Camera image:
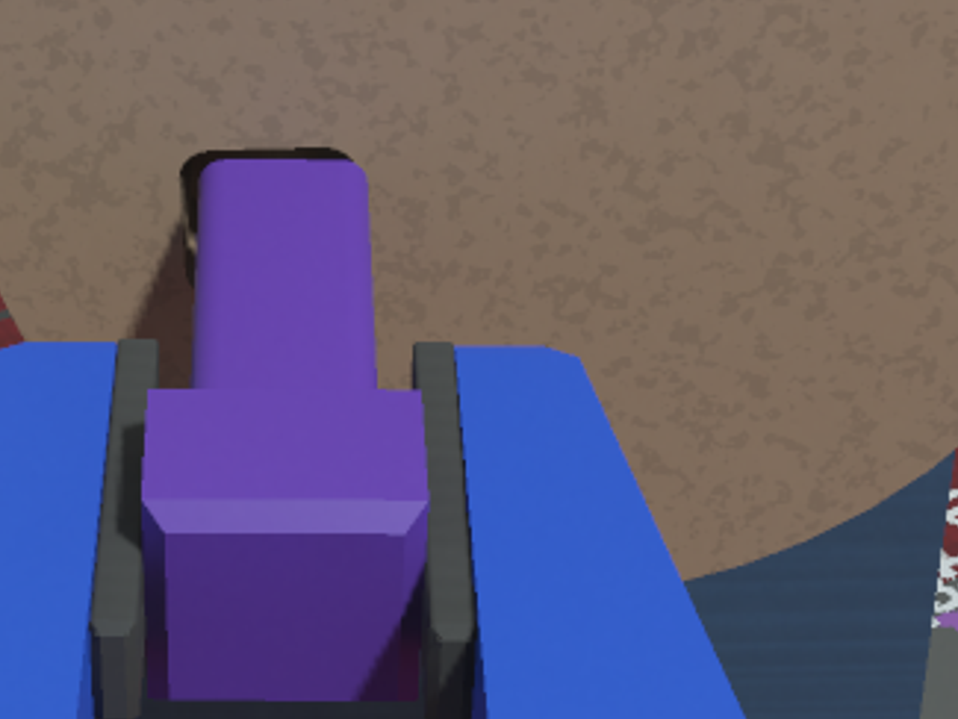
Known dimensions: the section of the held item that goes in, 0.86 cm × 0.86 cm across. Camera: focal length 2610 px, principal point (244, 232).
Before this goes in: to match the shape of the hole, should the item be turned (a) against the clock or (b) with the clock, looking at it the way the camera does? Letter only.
a
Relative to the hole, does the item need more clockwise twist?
No.
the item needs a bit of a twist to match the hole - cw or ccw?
ccw
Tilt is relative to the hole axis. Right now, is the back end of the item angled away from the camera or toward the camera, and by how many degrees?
Away from the camera, 3 degrees
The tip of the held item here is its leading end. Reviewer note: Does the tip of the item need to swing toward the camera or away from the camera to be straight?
The tip needs to swing 3° away from the camera.
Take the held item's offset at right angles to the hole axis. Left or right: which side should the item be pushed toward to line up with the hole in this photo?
left
